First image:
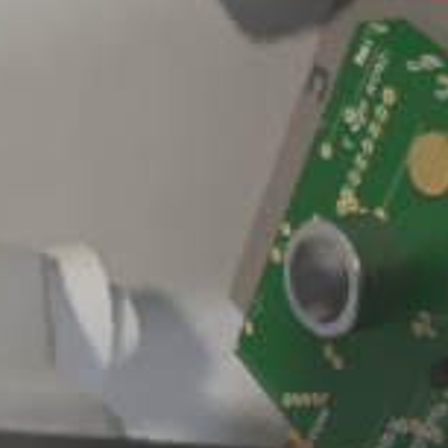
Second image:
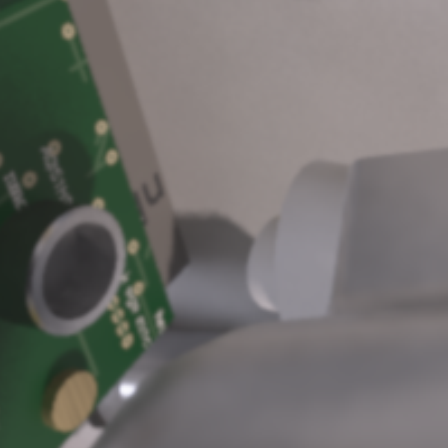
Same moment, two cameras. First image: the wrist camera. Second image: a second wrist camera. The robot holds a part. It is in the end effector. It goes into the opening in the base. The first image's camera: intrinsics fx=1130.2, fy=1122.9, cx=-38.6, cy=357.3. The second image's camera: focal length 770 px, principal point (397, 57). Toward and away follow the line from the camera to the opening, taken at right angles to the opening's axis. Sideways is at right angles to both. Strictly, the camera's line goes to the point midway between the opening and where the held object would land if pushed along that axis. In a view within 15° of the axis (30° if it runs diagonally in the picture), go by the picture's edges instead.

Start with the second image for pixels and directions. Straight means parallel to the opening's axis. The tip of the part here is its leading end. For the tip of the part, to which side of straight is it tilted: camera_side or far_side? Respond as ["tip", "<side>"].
["tip", "far_side"]
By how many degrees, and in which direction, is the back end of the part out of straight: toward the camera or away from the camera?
4°, toward the camera
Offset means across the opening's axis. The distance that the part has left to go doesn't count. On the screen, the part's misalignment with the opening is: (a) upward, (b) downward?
(a) upward
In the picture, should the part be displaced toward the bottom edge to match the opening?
Yes
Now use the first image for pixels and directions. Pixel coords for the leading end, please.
(115, 321)
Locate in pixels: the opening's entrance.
(318, 279)
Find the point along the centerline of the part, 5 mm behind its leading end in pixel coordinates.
(80, 330)
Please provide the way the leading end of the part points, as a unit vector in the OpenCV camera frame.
[0.89, -0.24, 0.39]
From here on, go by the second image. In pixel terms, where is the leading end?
(276, 259)
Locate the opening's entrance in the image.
(81, 270)
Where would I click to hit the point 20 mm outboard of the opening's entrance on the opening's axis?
(222, 298)
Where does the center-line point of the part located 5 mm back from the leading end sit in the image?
(315, 269)
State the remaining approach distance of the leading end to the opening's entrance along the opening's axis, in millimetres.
25.8 mm
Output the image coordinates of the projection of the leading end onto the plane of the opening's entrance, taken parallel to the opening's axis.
(90, 227)
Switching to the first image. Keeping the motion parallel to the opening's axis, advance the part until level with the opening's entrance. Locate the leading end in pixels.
(294, 286)
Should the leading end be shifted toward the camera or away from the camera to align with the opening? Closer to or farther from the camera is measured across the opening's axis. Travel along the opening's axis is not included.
toward
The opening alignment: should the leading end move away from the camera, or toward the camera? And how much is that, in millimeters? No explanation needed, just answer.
4.9 mm toward
